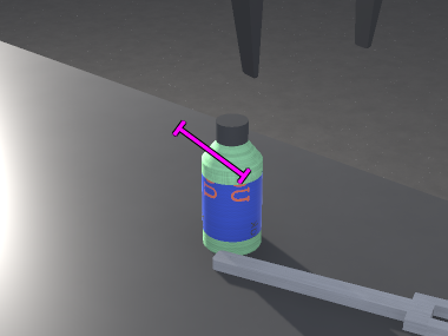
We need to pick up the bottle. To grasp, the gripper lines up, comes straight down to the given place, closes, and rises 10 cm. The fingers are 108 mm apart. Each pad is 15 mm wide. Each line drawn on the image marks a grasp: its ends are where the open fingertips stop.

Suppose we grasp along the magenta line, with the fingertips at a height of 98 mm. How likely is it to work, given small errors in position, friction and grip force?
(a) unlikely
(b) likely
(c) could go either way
a
